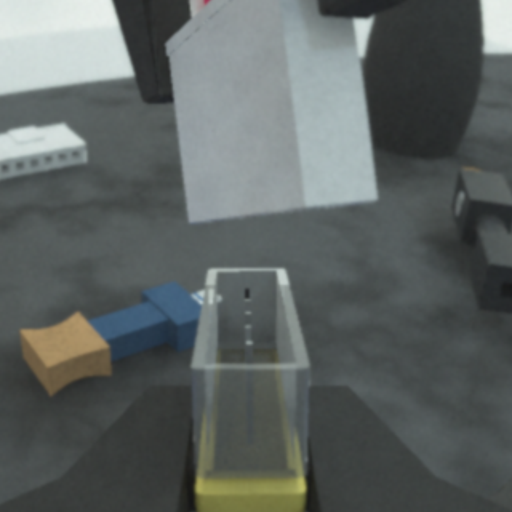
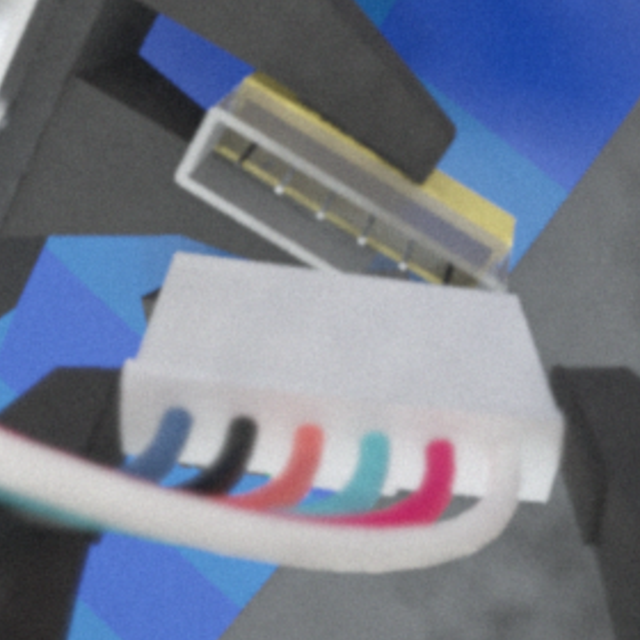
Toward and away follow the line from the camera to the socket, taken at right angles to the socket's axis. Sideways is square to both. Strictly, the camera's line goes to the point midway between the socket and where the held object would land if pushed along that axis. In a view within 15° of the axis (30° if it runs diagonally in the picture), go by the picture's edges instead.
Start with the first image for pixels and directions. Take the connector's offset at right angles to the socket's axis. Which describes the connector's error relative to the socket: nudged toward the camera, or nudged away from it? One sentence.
It's nudged away from the camera.

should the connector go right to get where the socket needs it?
no

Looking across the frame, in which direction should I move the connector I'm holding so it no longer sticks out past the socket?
To the left.

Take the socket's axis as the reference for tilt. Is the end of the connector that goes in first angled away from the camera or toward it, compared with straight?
toward

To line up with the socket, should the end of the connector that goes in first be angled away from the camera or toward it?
away

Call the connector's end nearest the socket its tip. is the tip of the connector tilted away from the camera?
no

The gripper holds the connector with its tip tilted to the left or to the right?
The tip is tilted to the right.

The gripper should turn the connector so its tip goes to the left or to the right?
So the tip goes to the left.

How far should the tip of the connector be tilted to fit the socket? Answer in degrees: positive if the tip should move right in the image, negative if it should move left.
-6.9°
